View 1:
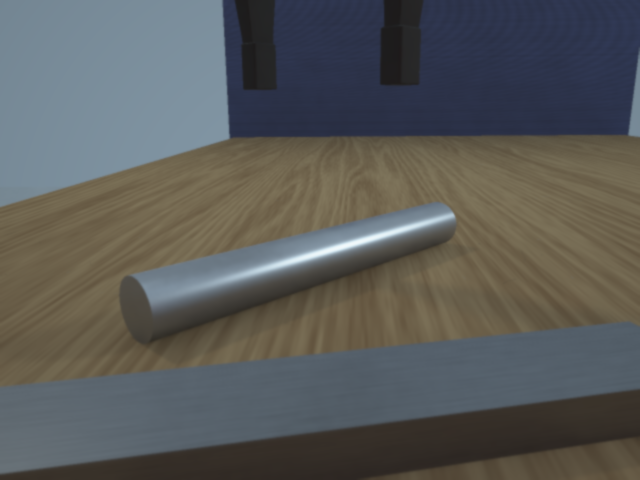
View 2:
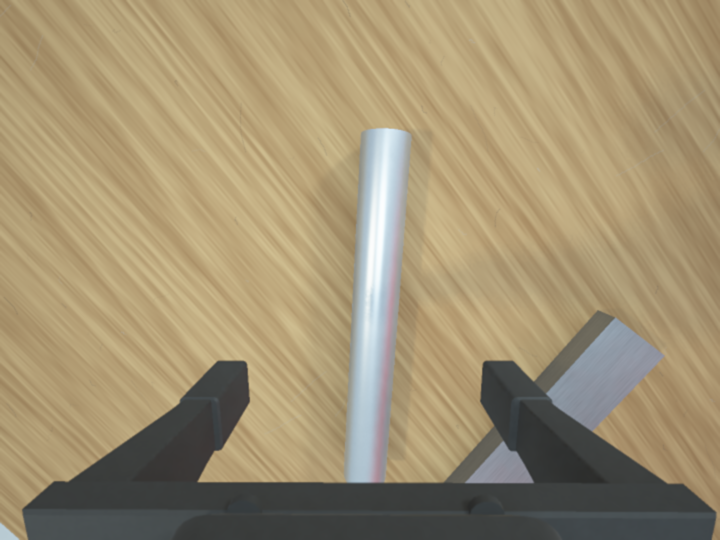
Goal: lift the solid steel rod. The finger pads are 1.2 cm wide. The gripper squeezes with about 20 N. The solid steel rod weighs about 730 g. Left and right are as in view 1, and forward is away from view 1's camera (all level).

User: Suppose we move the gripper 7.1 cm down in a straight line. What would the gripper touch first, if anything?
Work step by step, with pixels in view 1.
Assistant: Path of the gripper's tip: [322, 87] to [323, 239]
Height above the table: 8.9 cm to 1.8 cm
Nothing is in the way.
Answer: Nothing
